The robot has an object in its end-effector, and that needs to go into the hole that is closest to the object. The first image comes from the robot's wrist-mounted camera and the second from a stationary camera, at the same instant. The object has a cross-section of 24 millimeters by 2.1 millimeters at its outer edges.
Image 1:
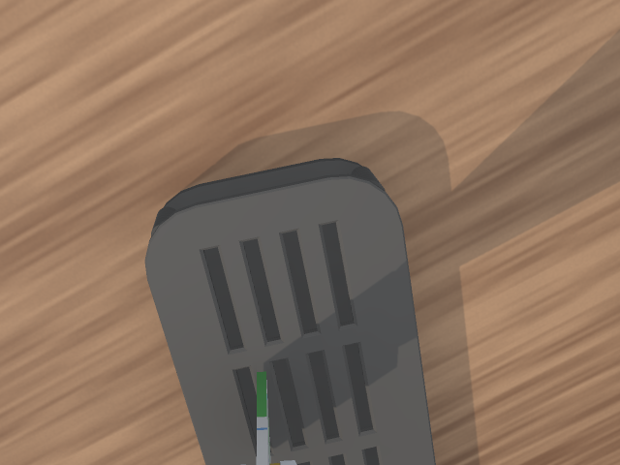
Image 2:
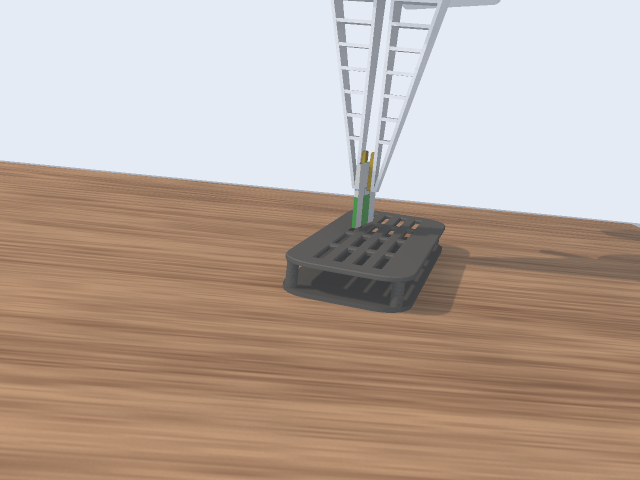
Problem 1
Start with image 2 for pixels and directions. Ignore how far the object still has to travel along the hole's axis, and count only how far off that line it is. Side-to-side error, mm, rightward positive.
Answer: 2.3 mm
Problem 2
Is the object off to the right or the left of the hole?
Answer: It's off to the right.
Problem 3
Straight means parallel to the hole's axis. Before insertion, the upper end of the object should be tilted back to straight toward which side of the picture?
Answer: Right
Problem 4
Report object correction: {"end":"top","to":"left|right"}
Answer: {"end":"top","to":"right"}
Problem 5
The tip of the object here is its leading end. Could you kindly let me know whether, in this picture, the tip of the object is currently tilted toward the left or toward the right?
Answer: The tip is tilted toward the right.
